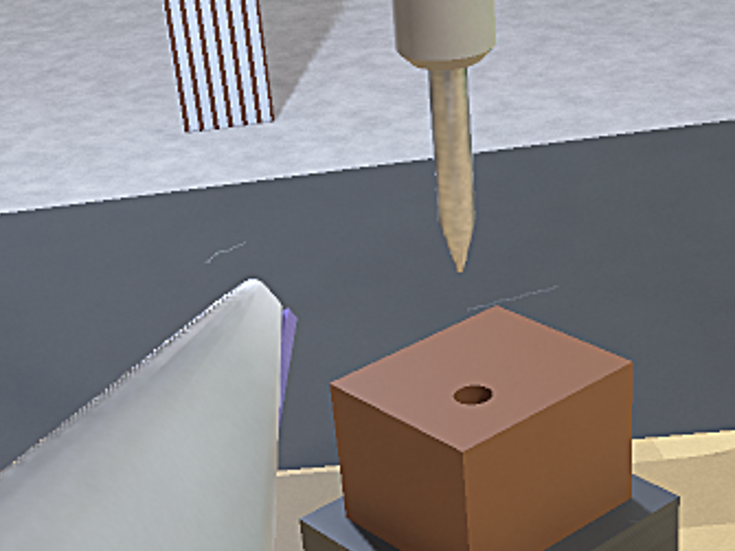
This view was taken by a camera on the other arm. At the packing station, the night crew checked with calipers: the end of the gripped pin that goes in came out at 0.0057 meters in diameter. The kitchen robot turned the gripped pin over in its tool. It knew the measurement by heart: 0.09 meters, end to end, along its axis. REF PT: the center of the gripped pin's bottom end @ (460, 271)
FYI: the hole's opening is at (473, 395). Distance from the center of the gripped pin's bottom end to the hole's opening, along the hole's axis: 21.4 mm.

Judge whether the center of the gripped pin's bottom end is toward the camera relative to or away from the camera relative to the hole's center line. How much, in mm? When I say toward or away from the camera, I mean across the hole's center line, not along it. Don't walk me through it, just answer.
away, 0.4 mm
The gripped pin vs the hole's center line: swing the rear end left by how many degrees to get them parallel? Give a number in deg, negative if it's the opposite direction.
0
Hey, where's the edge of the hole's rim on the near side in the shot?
(473, 404)
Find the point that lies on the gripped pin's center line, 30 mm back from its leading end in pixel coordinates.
(447, 76)
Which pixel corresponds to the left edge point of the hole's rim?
(453, 396)
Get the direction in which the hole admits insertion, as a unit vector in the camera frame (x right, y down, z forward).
[0.06, 0.83, 0.55]
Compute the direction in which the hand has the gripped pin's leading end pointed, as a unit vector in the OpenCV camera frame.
[0.06, 0.83, 0.55]
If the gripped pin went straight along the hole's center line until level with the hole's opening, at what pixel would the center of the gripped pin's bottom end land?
(468, 393)
